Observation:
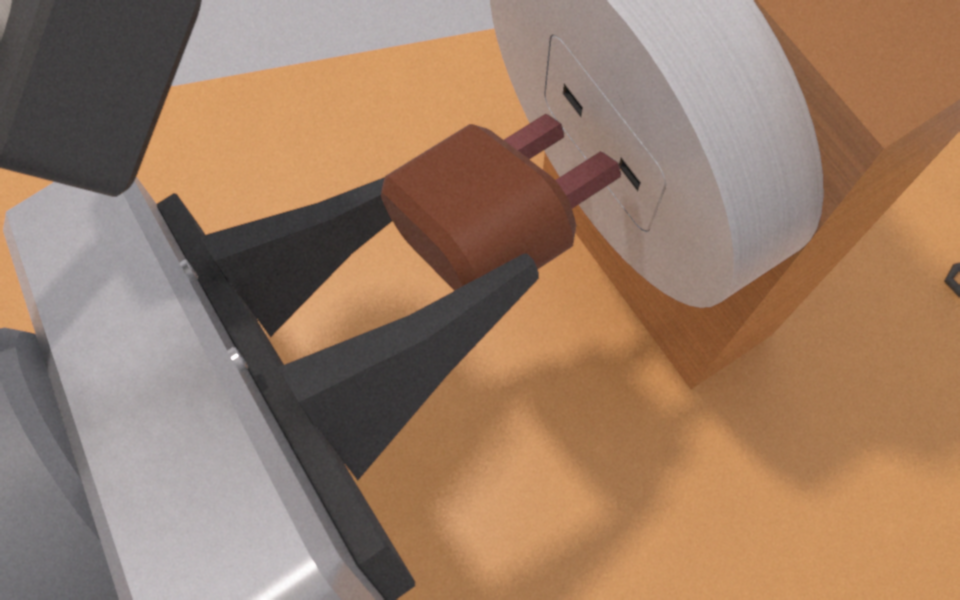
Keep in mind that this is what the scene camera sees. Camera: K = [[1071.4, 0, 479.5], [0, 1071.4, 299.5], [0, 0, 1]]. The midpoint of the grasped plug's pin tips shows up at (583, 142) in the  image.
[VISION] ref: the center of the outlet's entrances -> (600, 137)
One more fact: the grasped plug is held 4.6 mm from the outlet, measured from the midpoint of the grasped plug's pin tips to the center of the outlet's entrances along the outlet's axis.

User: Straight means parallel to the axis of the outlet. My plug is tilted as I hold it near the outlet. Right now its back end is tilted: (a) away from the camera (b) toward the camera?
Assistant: b
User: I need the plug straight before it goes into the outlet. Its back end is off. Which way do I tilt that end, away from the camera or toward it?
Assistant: Away from the camera.
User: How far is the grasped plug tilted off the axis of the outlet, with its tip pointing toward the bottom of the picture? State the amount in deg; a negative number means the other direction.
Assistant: -1
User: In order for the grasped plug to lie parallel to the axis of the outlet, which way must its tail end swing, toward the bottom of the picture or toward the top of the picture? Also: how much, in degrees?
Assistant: 1 degree up
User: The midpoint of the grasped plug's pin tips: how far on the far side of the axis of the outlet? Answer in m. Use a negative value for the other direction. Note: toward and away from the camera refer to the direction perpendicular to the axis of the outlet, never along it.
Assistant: -0.0015
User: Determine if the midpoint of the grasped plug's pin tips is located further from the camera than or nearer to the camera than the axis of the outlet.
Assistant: Nearer
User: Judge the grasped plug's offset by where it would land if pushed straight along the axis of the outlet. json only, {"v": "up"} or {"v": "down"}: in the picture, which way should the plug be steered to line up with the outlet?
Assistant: {"v": "down"}
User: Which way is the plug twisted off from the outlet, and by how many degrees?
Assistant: Counterclockwise, 32°
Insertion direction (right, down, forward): [0.83, -0.53, 0.16]
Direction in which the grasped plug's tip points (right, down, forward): [0.82, -0.54, 0.20]
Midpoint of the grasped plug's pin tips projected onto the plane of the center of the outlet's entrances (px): (600, 132)
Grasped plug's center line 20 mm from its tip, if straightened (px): (509, 188)
